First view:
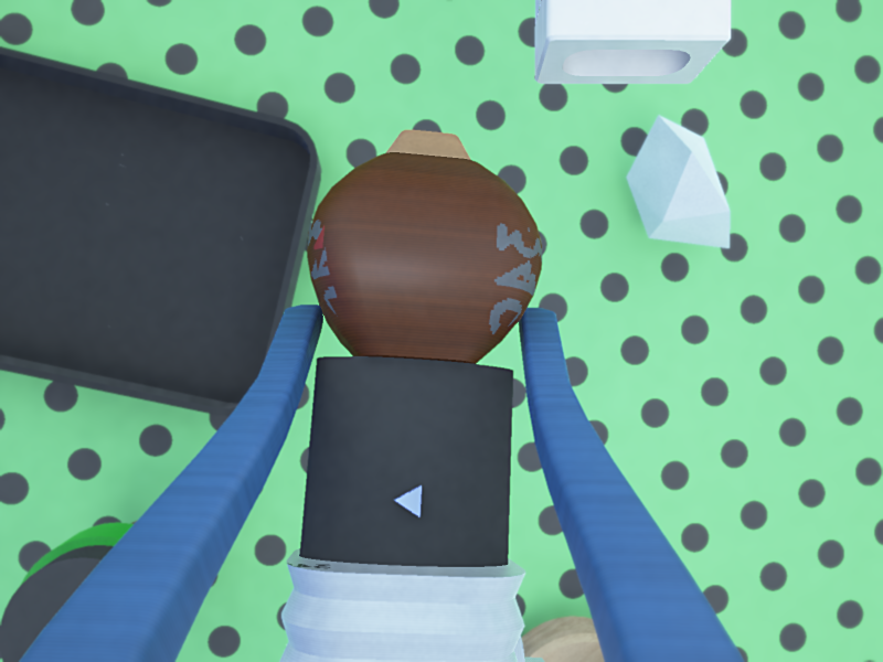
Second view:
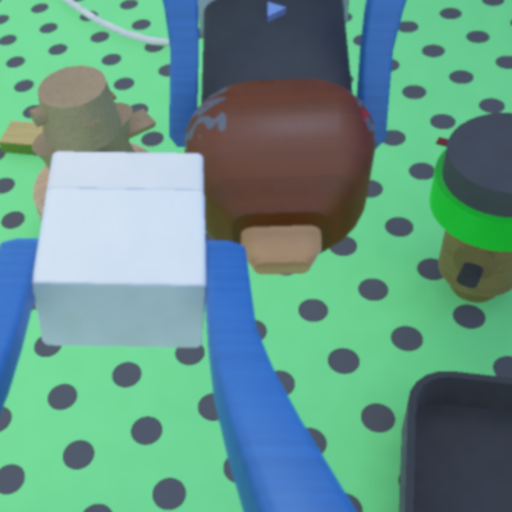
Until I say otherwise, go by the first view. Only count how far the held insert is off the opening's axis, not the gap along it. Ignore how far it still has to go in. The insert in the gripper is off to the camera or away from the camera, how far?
Away from the camera, 19.3 mm.

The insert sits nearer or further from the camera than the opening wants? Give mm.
Further, 19.3 mm.

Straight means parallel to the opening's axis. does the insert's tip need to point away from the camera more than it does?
no

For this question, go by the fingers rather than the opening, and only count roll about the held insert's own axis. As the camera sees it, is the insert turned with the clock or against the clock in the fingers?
with

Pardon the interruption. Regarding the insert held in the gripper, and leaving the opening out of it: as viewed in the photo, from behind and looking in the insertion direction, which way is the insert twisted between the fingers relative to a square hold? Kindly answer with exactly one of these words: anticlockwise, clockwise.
clockwise

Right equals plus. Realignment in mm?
27.1 mm

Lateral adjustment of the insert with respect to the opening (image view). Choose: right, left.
Right

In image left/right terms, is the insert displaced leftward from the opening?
Yes

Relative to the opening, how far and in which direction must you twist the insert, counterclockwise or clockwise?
Twist it 7° counterclockwise.

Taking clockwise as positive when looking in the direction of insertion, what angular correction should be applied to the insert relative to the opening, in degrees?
-7°

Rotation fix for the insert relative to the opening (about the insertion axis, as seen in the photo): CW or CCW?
CCW
